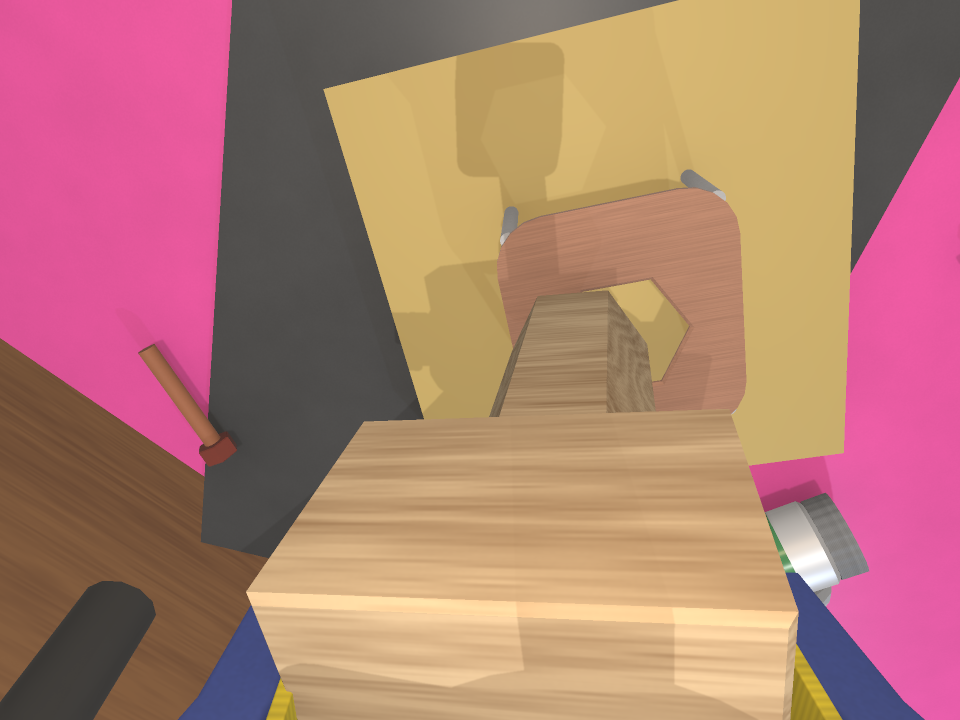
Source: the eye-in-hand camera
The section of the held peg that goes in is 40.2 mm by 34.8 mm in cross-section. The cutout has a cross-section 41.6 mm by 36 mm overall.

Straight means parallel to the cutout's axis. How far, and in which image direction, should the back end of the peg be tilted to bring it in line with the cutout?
6° to the right
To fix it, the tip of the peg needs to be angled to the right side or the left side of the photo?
It needs to be angled to the left side.
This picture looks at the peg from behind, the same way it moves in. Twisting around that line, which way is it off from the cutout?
Clockwise.
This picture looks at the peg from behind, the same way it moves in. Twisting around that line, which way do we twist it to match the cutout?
Counterclockwise.
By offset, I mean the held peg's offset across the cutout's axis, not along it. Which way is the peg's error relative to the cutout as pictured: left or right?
Left
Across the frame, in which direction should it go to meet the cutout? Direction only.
right
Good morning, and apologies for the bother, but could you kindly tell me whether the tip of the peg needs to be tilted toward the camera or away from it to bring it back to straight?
Toward
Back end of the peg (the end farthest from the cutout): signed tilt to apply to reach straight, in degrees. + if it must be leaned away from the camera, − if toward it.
3°
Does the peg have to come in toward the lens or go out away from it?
out
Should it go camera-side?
No.
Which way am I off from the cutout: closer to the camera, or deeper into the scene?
Closer to the camera.
